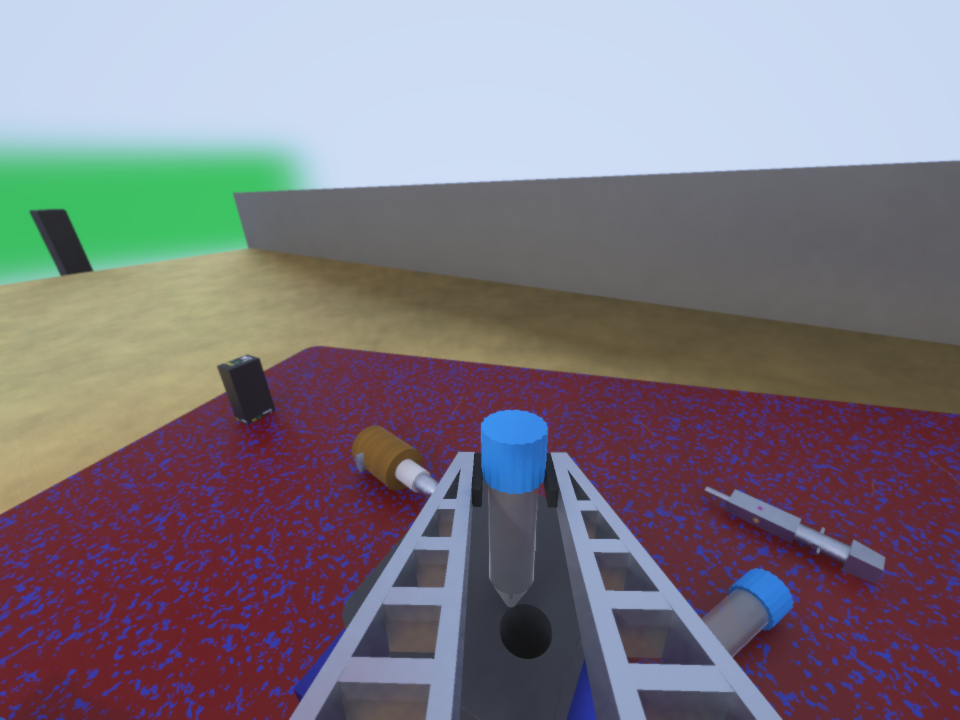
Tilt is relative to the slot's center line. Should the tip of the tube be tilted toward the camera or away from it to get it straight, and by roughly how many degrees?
Away from the camera, 3°
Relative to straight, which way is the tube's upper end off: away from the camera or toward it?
Its upper end is off away from the camera.
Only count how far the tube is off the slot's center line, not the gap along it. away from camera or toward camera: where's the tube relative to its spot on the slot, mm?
away from camera, 7.7 mm
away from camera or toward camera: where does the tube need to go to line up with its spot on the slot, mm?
toward camera, 7.7 mm
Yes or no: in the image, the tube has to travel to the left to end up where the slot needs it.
No
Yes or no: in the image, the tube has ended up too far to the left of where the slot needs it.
Yes
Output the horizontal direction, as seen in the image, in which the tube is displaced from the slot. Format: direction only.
left
